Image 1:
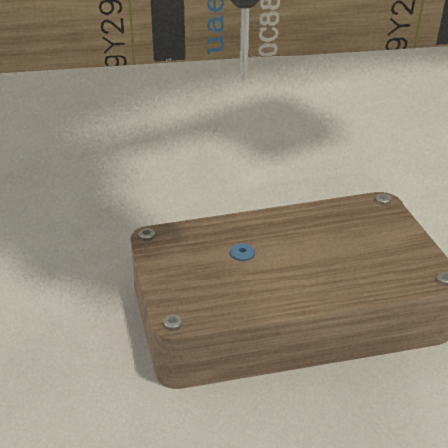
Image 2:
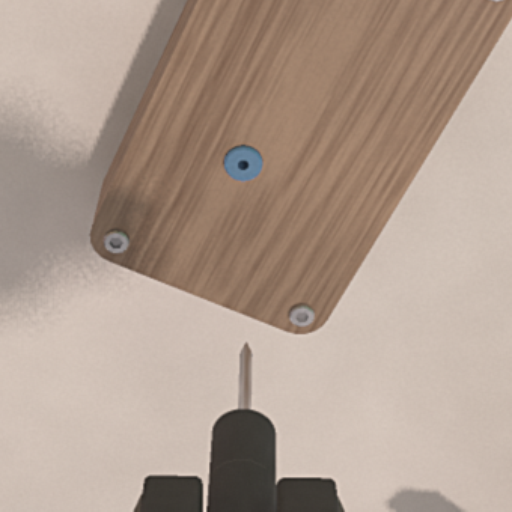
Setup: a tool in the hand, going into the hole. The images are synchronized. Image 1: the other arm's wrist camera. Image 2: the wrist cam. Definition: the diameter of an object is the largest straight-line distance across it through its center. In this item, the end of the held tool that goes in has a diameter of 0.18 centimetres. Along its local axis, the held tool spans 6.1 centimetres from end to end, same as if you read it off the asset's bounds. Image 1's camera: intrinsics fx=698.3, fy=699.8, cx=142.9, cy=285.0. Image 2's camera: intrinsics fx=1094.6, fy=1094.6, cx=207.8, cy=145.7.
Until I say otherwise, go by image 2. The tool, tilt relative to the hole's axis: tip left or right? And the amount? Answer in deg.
1° right
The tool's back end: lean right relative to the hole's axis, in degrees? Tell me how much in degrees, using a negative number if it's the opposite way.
-1
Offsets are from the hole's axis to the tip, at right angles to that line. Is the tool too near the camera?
No
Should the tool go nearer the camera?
Yes
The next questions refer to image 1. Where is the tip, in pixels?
[243, 81]
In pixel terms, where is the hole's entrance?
[242, 249]
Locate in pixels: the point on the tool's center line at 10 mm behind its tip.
[244, 40]
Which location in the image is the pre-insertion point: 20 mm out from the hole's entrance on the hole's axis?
[244, 191]
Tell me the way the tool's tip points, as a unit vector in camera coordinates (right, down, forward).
[0.07, 0.78, 0.63]
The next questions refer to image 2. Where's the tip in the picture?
[246, 342]
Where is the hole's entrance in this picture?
[243, 165]
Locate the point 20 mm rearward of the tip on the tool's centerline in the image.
[243, 434]
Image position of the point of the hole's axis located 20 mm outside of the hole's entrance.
[243, 218]
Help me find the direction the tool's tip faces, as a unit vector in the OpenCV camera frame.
[0.05, -0.43, 0.90]
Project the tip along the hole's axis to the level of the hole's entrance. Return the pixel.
[246, 175]
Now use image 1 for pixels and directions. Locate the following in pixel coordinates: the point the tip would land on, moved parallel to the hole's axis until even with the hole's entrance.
[238, 253]
